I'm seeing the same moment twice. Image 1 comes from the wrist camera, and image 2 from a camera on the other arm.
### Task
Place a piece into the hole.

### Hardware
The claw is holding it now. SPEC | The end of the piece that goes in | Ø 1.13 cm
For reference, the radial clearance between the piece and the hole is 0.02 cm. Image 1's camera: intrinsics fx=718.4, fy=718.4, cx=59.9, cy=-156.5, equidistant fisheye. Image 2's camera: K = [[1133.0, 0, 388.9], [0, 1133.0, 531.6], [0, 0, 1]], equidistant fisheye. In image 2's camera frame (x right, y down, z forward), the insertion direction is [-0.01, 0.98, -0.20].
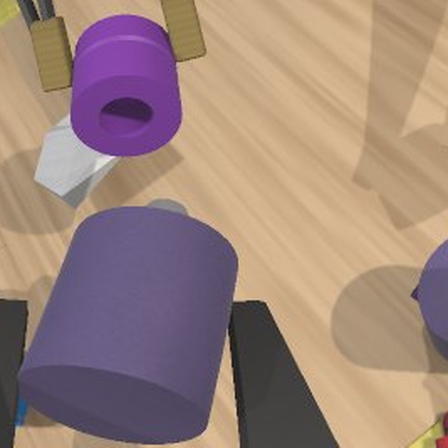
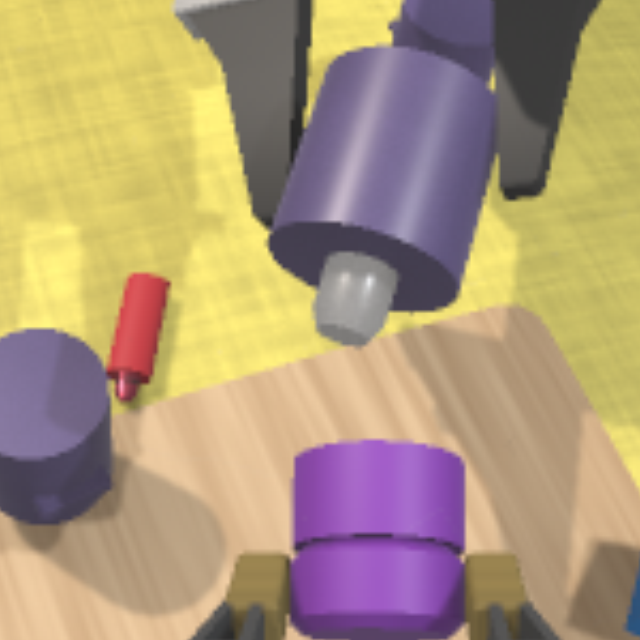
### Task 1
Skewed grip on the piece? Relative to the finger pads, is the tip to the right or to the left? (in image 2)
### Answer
Left
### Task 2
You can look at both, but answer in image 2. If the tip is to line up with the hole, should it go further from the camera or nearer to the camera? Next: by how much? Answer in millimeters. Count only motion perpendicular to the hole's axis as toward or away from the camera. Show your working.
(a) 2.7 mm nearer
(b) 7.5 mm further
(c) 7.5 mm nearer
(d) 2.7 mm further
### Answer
Image 2: tip at [342, 335], hole at [378, 463]
Image 1: tip at [166, 211], hole at [126, 118]
Let g be the gap along the axis, d the offset away from image 2's camera, and s the offset to the right in image 2
s ≈ -5.6 mm
In image 2 it looks 19.2 mm out along the axis: 0.97 g - 0.26 d = 19.2
In image 1 it looks 18.9 mm out along the axis: 0.67 g + 0.72 d + 0.2 s = 18.9
Solving: g = 21.8 mm, d = 7.5 mm
So: c
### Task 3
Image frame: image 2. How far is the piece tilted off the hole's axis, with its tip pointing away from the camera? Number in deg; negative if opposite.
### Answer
2
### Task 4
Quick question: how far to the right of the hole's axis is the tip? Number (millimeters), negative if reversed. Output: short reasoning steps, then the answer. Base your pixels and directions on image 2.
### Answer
Tip at [342, 335], hole at [378, 463]
Gap along the axis ≈ 21.8 mm
Pushed straight in, it lands at [339, 476]
Its miss has a component of 39.4 px to the left
Scale that way ≈ 7.06 px/mm
Offset = 39.4 / 7.06 = 5.6 mm
So: -5.6
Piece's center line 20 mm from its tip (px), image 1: [143, 296]
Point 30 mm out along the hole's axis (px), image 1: [128, 226]
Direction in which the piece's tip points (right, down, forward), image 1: [0.30, -0.38, 0.88]
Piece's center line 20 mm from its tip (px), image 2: [377, 220]
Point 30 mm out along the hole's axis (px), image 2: [381, 266]
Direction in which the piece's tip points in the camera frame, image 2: [-0.26, 0.95, -0.17]
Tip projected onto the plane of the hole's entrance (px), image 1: [161, 136]
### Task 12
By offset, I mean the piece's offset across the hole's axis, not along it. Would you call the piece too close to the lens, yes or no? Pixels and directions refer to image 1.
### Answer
No
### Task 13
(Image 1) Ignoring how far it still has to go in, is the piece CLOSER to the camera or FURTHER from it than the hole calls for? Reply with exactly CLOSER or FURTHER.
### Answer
FURTHER
